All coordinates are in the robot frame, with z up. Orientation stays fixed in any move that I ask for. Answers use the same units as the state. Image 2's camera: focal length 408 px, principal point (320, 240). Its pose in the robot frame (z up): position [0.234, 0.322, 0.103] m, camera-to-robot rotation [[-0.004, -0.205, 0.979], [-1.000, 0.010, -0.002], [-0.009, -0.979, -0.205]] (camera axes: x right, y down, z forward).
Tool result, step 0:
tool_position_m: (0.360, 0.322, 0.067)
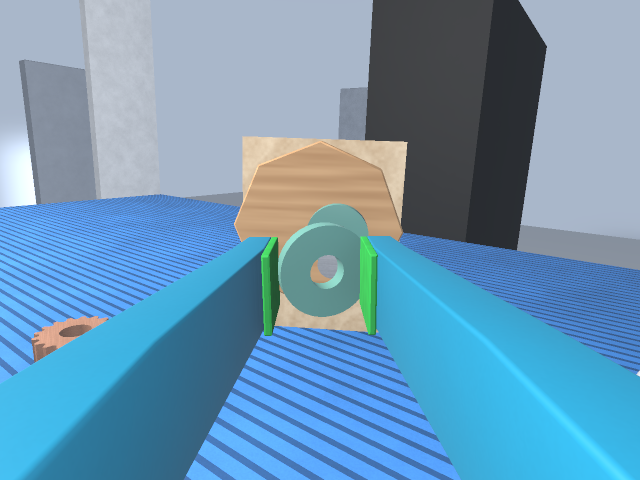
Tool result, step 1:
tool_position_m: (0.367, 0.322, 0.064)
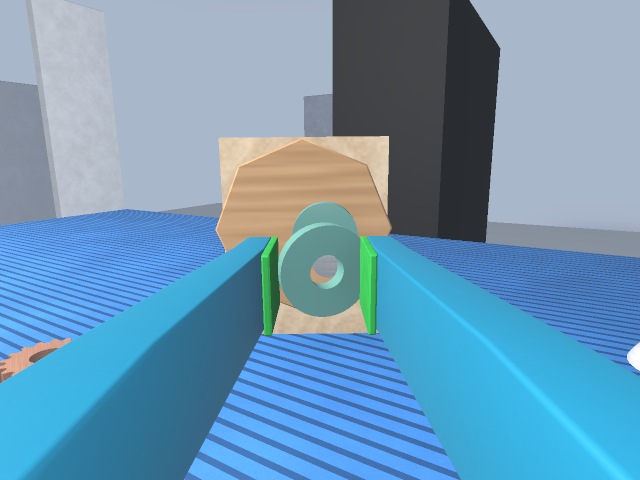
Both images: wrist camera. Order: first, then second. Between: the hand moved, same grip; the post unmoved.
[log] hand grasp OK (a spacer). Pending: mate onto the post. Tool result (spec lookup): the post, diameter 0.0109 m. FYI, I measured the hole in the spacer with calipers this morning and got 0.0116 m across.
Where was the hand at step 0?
(0.360, 0.322, 0.067)
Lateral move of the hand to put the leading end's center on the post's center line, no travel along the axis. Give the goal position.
(0.367, 0.320, 0.064)
